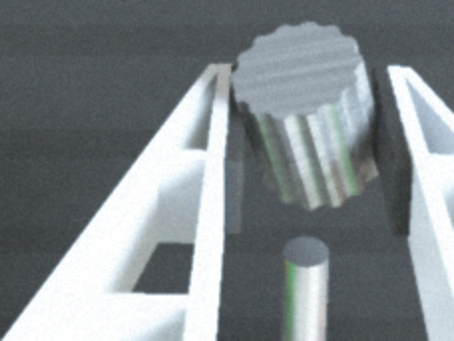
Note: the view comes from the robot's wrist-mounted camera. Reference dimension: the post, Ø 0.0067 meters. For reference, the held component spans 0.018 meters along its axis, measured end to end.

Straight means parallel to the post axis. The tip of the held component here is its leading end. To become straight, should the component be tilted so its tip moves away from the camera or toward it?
It should be tilted so its tip moves toward the camera.

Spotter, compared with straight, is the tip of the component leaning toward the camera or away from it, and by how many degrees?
Away from the camera, 15°

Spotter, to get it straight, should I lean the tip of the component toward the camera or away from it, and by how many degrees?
Toward the camera, 15°

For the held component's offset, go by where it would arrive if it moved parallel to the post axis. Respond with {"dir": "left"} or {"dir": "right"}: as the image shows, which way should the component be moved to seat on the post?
{"dir": "left"}

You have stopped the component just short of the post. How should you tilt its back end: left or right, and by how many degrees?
Right, 13°

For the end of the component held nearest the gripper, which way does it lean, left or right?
left

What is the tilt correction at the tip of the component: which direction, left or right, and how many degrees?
Left, 13°
